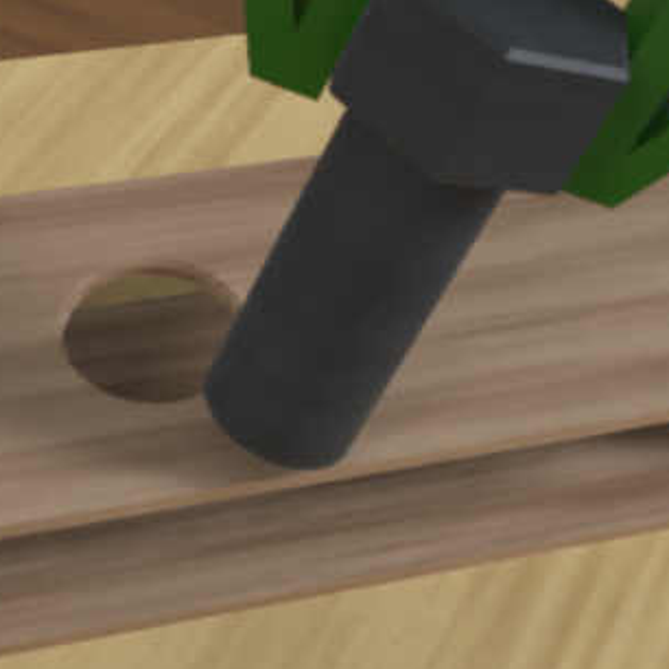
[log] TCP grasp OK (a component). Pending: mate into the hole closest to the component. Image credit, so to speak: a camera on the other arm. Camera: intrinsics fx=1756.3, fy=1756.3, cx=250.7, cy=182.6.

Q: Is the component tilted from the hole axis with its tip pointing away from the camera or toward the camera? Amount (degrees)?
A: 10° toward
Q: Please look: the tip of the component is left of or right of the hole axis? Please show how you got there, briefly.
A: Tip at (278,409), hole at (153,328)
Gap along the axis ≈ 2.3 mm
Pushed straight in, it lands at (275,428)
Its miss has a component of 131.1 px right
Scale that way ≈ 12.89 px/mm
Offset = 131.1 / 12.89 = 10.2 mm
=> right
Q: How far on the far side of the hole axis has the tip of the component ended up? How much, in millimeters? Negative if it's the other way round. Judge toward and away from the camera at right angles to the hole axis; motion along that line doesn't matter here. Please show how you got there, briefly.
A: Tip at (278,409), hole at (153,328)
Gap along the axis ≈ 2.3 mm
Pushed straight in, it lands at (275,428)
Its miss has a component of 87.9 px toward the camera
Scale that way ≈ 9.95 px/mm
Offset = 87.9 / 9.95 = 8.8 mm
=> -8.8
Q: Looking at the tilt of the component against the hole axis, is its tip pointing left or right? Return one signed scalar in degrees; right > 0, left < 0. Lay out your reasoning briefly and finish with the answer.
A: Tip at (278,409)
30 mm back along its center line: (456,93)
If it were straight, that would be at (320,110)
The difference has a component of 140.8 px right
At about 15.48 px/mm, that's 140.8 / 15.48 = 9.1 mm
Its rear end leans asin(9.1 / 30) = 18° that way, so its tip points left
=> -18
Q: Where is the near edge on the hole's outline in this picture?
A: (144,398)
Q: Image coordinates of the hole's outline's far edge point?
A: (162,262)
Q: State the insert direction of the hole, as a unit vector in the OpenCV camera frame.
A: [-0.08, 0.72, 0.69]
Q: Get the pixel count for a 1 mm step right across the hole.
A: 12.6
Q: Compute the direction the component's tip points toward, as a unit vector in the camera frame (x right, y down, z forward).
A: [-0.38, 0.76, 0.52]
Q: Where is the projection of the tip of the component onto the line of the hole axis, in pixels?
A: (154,309)
